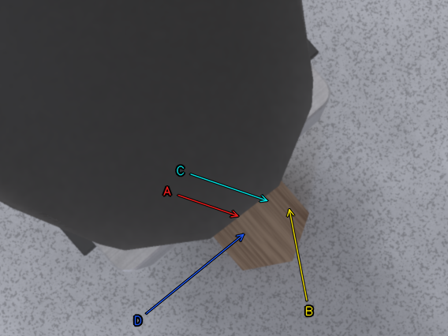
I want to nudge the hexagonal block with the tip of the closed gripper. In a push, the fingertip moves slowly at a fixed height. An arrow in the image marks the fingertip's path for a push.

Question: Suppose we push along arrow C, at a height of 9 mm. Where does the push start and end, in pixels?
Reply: From [190, 174] to [267, 200]

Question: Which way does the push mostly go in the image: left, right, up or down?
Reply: right

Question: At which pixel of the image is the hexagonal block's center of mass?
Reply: [259, 222]

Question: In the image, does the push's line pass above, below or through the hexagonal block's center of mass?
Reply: Above it

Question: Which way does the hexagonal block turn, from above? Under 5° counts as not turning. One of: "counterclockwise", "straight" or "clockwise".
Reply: clockwise
